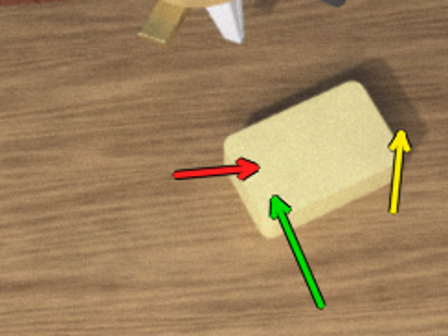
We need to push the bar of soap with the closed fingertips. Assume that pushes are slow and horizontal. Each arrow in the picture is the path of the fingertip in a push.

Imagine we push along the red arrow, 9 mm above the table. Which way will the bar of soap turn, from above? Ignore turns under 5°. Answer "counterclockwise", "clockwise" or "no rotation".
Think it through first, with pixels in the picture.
The push goes from (176, 175) to (255, 167).
In the picture, it goes mostly right.
The center of mass is at (311, 159).
The push's line passes through the center of mass.
Pushing right, through the center of mass, slides it with almost no turn.
Answer: no rotation
